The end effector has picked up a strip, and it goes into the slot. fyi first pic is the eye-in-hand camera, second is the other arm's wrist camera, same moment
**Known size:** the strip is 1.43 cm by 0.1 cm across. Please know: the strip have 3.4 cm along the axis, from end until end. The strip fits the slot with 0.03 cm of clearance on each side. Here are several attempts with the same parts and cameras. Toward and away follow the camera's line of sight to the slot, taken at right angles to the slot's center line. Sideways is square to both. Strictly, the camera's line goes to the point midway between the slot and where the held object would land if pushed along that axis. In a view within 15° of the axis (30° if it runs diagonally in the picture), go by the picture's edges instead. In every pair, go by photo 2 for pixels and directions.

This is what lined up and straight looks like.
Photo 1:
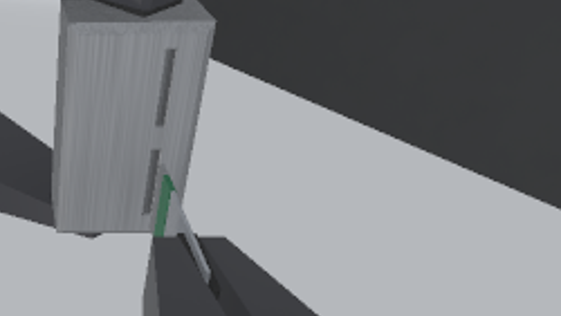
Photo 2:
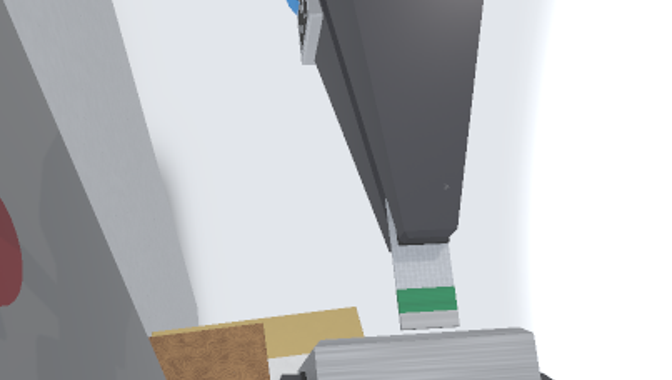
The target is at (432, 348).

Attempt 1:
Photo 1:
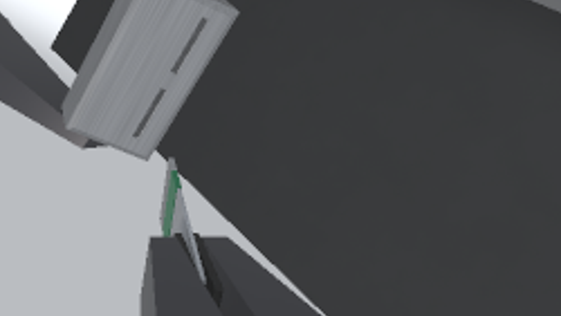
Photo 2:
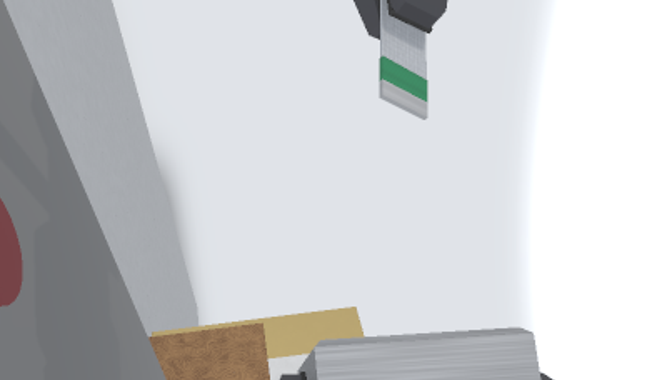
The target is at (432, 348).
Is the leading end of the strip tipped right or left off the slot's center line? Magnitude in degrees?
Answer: 6.0° left

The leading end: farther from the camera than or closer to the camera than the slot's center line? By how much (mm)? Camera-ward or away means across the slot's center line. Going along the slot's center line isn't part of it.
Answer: 10.4 mm closer
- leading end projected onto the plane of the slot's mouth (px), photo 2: (433, 340)
